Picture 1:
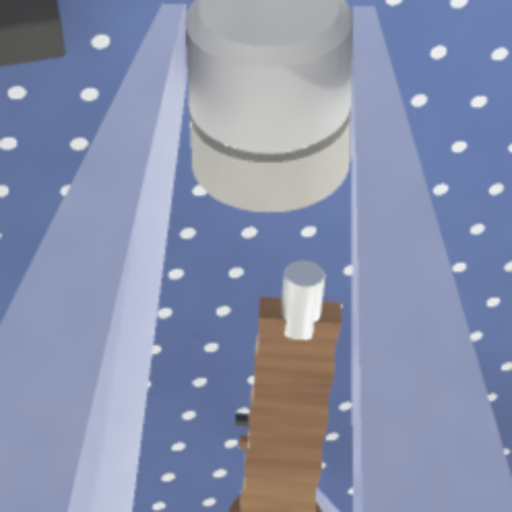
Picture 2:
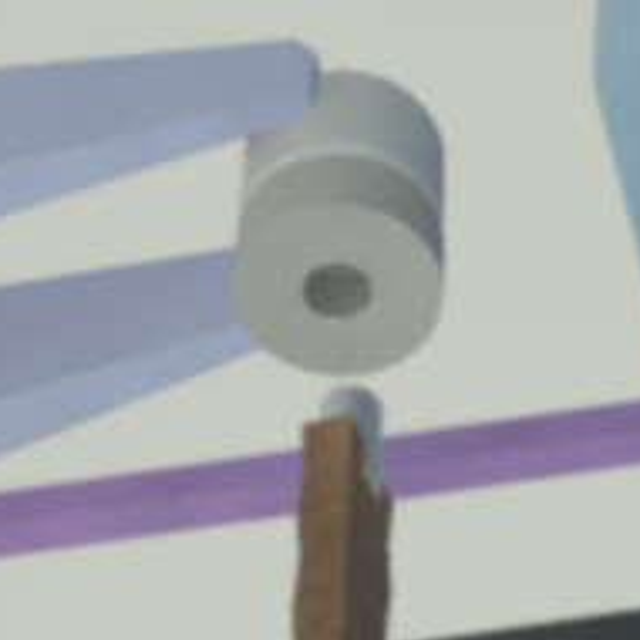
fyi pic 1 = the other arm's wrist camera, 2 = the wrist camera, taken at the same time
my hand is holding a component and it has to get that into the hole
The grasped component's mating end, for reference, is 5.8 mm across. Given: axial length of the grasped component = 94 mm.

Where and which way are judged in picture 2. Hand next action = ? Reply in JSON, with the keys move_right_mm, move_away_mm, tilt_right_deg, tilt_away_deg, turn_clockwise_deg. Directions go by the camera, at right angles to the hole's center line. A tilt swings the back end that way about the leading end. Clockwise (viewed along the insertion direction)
{"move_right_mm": -1.6, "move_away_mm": 5.3, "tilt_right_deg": 0, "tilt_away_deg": -5, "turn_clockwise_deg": 0}
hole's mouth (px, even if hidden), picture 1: [271, 160]
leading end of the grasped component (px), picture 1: [304, 273]
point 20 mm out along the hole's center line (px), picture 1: [272, 273]
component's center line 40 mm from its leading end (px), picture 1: [282, 467]
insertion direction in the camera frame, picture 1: [0.02, -0.84, -0.54]
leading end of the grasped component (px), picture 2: [350, 407]
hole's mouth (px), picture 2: [338, 292]
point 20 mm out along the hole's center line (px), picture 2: [331, 428]
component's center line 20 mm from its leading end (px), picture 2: [344, 578]
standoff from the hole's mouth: 23.2 mm
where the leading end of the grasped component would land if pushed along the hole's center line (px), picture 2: [357, 248]
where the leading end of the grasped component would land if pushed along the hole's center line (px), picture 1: [304, 144]
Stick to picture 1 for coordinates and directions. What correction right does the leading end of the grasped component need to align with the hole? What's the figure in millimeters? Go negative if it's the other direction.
-4.5
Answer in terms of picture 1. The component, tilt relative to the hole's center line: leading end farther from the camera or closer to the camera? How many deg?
farther, 1 degree
